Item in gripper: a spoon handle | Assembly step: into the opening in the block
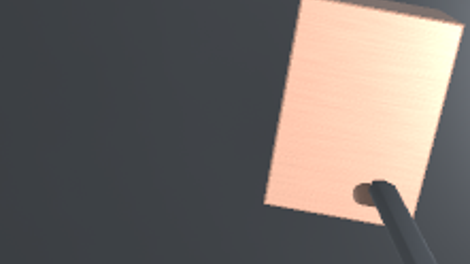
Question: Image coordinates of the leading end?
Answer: [379, 183]

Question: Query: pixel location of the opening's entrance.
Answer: [370, 195]

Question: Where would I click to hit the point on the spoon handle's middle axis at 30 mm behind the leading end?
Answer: [404, 234]

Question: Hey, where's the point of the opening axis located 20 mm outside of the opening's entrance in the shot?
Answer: [375, 215]

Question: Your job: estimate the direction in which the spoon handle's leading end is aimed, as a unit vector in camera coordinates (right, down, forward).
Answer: [-0.10, -0.57, 0.81]

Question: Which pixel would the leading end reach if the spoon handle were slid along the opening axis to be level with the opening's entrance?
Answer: [376, 173]

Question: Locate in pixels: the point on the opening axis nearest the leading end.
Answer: [373, 206]

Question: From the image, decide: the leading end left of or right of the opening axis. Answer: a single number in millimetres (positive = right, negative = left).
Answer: 3.5

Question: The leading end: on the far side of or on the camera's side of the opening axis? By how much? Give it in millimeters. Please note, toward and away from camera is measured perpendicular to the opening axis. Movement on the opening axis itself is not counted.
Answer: Camera's side, 6.5 mm

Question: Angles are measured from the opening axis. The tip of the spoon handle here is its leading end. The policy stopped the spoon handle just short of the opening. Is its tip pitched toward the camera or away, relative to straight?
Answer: Its tip is pitched toward the camera.

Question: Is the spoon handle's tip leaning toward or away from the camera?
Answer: It's leaning toward the camera.
